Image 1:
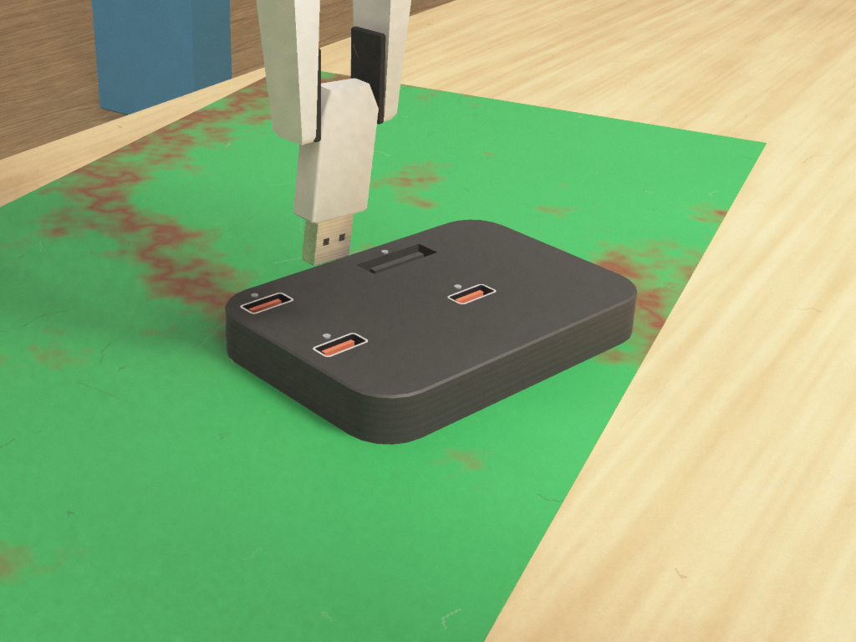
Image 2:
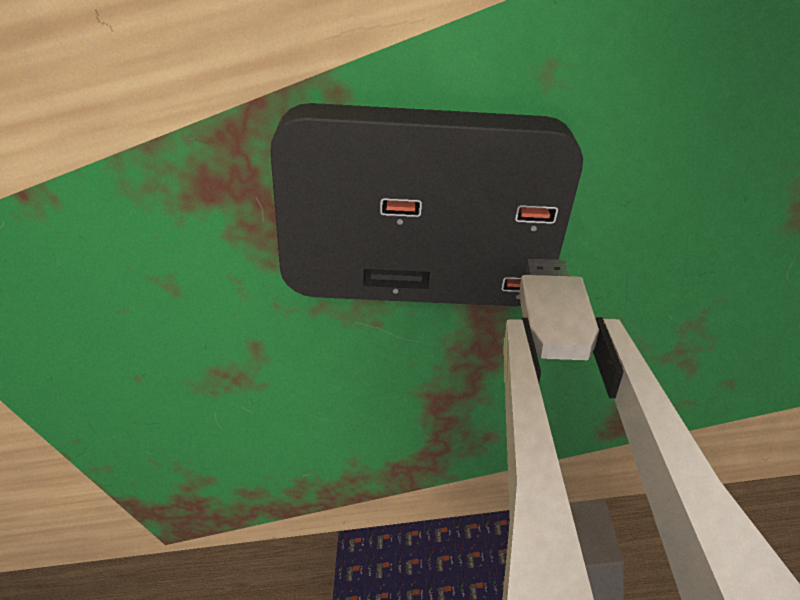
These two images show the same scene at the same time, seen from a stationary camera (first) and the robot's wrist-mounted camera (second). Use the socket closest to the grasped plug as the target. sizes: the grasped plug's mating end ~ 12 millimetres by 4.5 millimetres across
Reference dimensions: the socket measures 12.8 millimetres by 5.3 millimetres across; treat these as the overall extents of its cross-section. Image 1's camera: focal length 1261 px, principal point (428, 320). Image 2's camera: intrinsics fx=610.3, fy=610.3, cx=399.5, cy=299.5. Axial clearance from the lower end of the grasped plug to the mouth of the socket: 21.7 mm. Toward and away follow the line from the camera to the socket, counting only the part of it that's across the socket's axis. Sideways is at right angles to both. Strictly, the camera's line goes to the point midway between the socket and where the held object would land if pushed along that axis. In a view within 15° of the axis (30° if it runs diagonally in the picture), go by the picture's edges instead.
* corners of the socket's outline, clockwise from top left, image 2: (519, 206), (556, 208), (553, 222), (516, 220)
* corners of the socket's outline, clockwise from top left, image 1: (313, 348), (353, 333), (366, 341), (327, 356)
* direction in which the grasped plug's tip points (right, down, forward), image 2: [0.07, -0.57, 0.82]
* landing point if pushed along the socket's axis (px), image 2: (533, 229)
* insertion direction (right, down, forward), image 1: [-0.04, 0.89, 0.45]
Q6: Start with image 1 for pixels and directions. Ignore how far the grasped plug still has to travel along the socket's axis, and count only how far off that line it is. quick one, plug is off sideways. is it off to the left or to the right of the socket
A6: to the left
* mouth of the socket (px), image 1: (340, 344)
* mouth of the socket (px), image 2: (536, 214)
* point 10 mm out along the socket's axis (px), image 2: (541, 229)
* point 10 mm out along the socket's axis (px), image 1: (341, 308)
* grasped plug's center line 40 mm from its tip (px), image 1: (342, 99)
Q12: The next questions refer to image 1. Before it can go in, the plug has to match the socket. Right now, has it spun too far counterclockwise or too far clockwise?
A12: counterclockwise
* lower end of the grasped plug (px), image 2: (545, 264)
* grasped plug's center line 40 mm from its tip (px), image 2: (563, 343)
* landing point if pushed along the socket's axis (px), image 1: (325, 336)
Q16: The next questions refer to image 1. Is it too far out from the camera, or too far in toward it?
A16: Too far out from the camera, 4.3 mm.
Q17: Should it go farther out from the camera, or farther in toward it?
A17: Farther in toward the camera, 4.3 mm.
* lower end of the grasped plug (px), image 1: (325, 257)
